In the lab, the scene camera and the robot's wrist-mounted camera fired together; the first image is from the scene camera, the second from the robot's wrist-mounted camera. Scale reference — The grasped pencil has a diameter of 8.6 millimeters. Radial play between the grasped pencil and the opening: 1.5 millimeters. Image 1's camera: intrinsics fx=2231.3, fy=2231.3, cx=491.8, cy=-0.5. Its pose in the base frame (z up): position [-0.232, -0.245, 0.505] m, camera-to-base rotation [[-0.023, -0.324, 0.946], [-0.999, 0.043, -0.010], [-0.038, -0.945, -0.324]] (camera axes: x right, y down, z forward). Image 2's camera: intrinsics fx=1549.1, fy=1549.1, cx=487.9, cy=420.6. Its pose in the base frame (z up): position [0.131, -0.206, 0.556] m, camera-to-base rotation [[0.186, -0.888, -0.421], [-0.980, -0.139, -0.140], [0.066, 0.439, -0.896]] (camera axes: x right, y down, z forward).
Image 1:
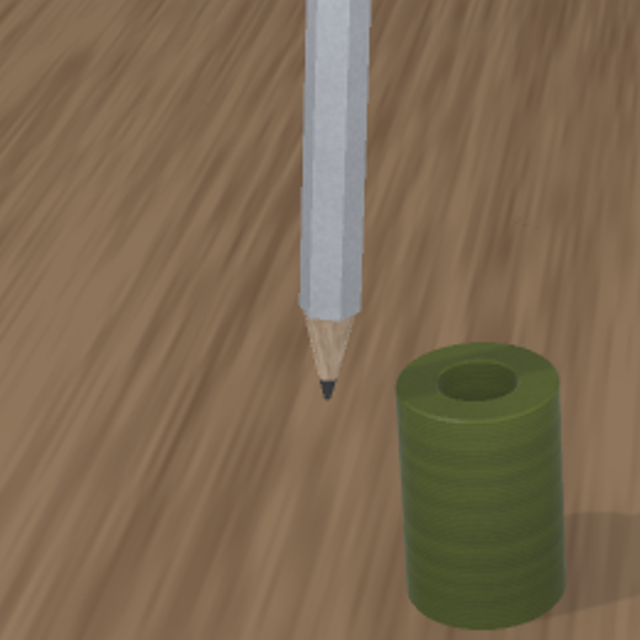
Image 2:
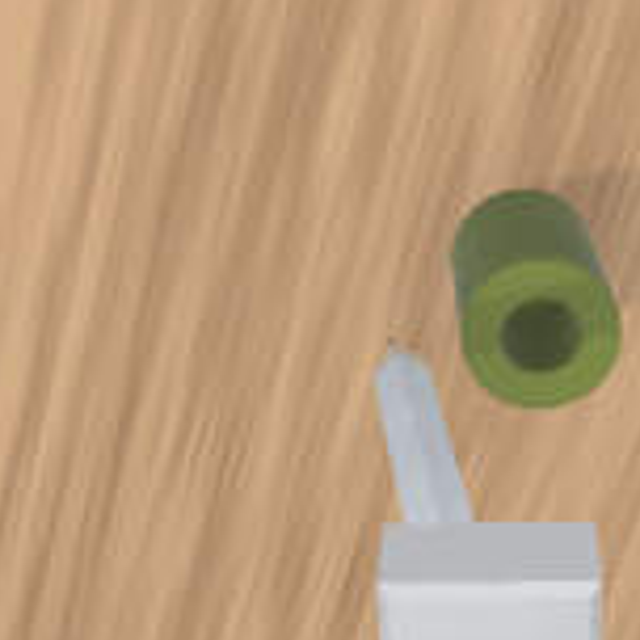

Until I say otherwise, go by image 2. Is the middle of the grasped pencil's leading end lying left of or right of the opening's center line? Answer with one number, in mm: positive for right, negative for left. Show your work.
Leading end at [392, 342], opening at [541, 337]
Gap along the axis ≈ 0.2 mm
Pushed straight in, it lands at [392, 341]
Its miss has a component of 148.2 px left
Scale that way ≈ 6.97 px/mm
Offset = 148.2 / 6.97 = 21.3 mm
So: -21.3
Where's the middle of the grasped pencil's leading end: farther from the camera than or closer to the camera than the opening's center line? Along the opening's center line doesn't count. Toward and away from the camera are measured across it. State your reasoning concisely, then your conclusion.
Image 2: leading end at [392, 342], opening at [541, 337]
Image 1: leading end at [327, 399], opening at [477, 379]
Let g be the gap along the axis, d the offset away from image 2's camera, and s the offset to the right in image 2
s ≈ -21.3 mm
In image 2 it looks -4.6 mm out along the axis: 0.4 g + 0.91 d + 0.11 s = -4.6
In image 1 it looks -1.7 mm out along the axis: 0.88 g - 0.46 d + 0.14 s = -1.7
Solving: g = 0.1 mm, d = -2.5 mm
So: closer
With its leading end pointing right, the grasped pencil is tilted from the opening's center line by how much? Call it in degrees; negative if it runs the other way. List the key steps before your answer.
Leading end at [392, 342]
30 mm back along its center line: [416, 434]
If it were straight, that would be at [395, 435]
The difference has a component of 20.9 px right
At about 7.96 px/mm, that's 20.9 / 7.96 = 2.6 mm
Its back end leans asin(2.6 / 30) = 5° that way, so its leading end points left
So: -5
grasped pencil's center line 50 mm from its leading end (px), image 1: [336, 61]
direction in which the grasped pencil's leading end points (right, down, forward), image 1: [-0.05, 0.95, 0.30]
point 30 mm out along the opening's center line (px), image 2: [564, 430]
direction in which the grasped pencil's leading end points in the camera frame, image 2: [-0.15, -0.43, 0.89]
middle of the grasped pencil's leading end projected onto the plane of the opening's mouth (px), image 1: [327, 400]
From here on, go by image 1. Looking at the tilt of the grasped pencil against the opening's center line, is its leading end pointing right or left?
left
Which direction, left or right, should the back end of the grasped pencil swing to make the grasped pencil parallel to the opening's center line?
left
